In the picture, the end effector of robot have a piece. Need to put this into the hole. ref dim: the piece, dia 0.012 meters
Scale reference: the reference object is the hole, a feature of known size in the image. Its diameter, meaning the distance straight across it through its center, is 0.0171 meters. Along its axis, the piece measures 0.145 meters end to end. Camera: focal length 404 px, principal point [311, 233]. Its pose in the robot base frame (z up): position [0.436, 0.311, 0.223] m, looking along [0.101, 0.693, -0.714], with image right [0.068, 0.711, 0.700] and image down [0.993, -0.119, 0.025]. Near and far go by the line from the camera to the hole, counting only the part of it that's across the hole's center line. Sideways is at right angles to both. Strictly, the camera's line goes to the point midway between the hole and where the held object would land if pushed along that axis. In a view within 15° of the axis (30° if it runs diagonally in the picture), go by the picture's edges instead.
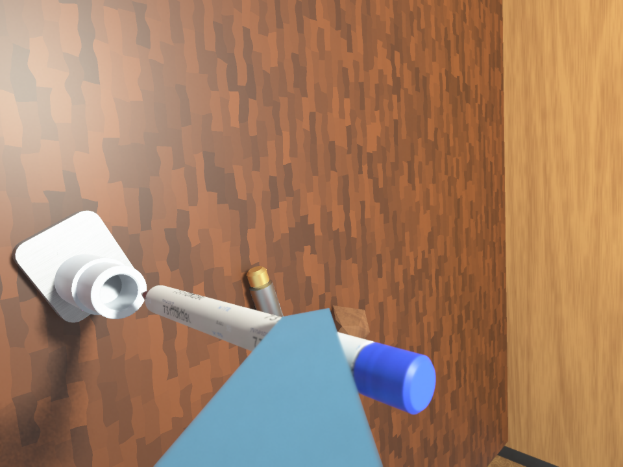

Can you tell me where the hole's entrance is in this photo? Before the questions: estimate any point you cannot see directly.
[120, 292]
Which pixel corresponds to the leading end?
[142, 293]
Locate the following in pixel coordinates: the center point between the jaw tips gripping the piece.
[312, 343]
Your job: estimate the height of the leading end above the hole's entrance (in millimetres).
11.5 mm
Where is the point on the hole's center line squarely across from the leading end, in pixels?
[129, 295]
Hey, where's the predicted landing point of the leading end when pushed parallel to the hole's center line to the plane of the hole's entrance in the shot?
[132, 290]
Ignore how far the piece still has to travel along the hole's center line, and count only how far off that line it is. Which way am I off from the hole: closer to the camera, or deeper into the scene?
Deeper into the scene.
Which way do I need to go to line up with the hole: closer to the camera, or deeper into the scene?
Closer to the camera.
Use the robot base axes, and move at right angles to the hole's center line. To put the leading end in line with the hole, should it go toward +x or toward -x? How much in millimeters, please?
-x, 0.3 mm
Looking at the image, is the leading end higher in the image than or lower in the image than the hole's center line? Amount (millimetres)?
higher, 2.7 mm
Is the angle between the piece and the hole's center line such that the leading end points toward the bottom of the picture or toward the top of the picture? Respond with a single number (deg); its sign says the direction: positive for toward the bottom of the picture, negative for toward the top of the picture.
0
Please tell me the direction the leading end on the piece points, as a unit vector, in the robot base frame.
[0.00, 0.00, -1.00]
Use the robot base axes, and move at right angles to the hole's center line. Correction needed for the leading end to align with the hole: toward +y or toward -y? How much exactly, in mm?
-y, 5.6 mm
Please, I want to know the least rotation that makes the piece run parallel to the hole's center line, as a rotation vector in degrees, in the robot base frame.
[0, 0, 0]
